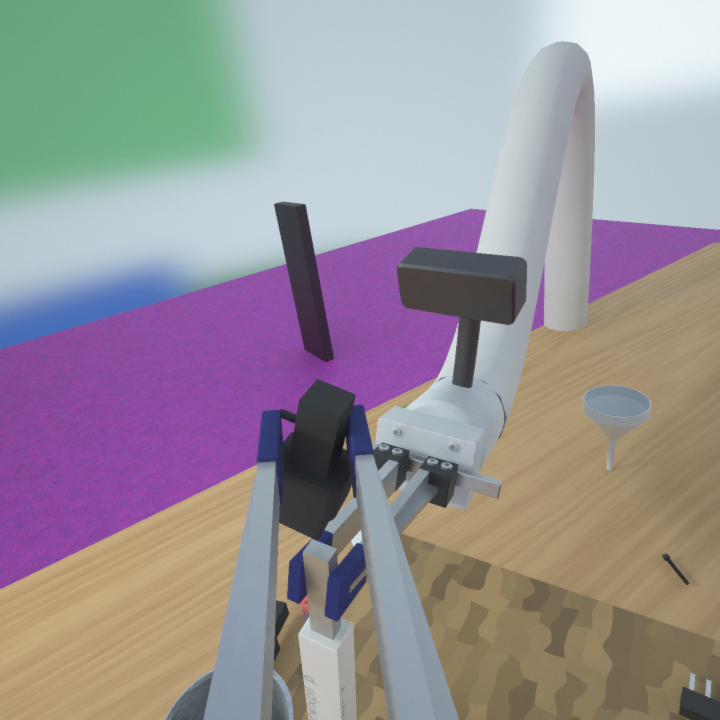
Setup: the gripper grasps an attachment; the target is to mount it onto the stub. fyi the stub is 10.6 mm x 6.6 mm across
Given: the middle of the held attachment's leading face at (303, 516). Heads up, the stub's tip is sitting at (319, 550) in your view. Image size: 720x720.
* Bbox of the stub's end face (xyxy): [302, 539, 337, 562]
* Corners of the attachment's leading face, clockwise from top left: (290, 493), (334, 513), (317, 541), (271, 520)
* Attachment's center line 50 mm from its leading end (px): (325, 409)
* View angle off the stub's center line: 41.2 deg
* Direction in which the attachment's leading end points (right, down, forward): [-0.20, 0.82, 0.54]
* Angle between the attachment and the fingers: 83.0 deg
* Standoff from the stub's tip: 13.8 mm
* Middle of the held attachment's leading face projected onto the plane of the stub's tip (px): (306, 543)
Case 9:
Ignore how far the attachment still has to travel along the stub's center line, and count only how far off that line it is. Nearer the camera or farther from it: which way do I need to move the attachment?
Nearer the camera.
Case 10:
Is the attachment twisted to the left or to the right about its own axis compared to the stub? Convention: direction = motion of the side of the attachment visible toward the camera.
Right
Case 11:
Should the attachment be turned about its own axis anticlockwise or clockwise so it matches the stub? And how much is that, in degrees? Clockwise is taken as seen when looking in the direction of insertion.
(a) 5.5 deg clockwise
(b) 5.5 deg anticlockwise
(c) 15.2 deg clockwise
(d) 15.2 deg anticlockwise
a
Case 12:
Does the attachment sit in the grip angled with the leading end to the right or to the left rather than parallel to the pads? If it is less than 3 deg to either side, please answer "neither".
Left
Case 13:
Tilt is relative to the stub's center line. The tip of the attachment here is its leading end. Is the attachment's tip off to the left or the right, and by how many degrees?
The left, 11.3°
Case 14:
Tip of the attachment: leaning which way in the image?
Left
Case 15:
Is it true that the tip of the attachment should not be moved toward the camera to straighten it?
No
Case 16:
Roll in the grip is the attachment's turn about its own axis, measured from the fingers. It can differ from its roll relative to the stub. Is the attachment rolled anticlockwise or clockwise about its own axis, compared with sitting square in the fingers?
Clockwise
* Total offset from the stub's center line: 6.1 mm
